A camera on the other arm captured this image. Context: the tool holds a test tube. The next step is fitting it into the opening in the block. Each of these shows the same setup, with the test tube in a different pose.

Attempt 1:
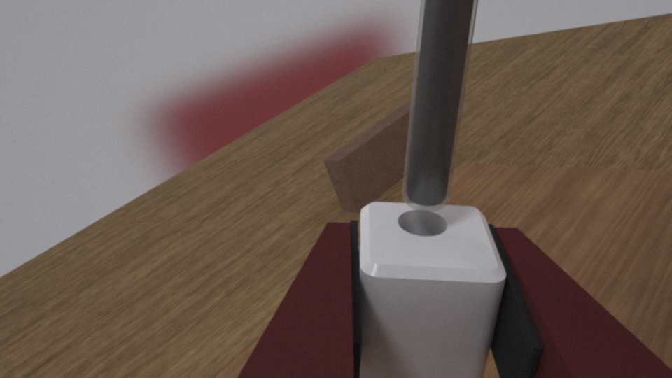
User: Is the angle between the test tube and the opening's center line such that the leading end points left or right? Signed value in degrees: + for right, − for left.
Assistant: 0

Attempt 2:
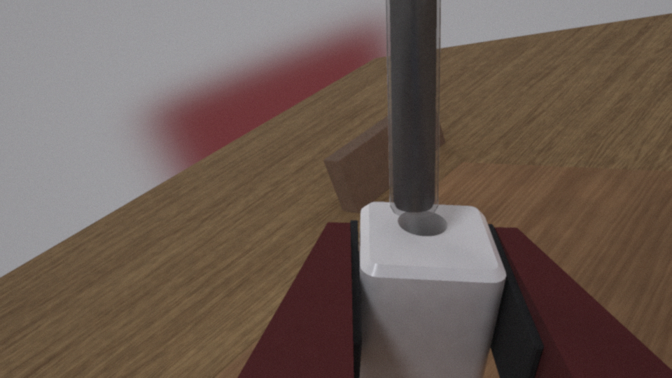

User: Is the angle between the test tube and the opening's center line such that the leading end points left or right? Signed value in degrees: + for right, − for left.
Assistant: 6

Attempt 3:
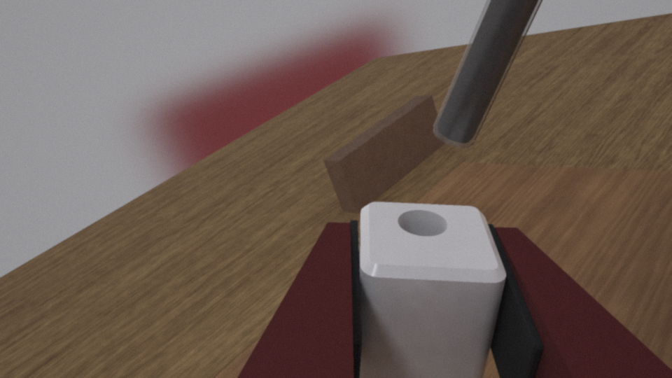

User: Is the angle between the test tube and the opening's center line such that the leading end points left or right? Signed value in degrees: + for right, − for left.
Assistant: -15
